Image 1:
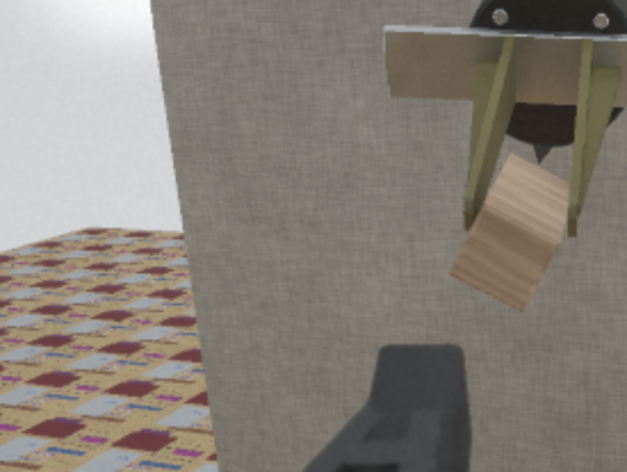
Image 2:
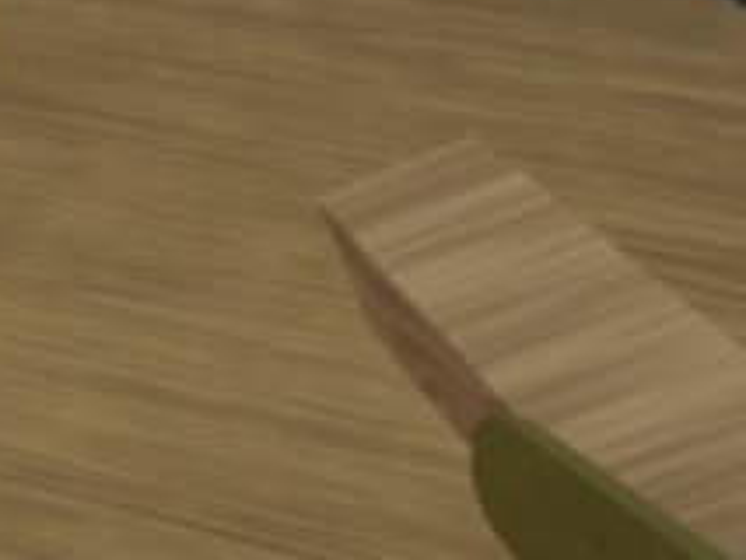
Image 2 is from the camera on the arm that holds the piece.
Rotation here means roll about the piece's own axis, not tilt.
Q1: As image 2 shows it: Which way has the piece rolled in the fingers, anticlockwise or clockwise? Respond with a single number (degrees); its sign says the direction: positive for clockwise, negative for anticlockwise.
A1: -25
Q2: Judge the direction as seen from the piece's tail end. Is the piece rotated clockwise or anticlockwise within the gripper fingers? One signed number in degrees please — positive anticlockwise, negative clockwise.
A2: 25
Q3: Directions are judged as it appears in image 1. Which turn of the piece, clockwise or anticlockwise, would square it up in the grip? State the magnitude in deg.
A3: 25° anticlockwise
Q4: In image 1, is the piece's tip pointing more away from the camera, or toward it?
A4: toward
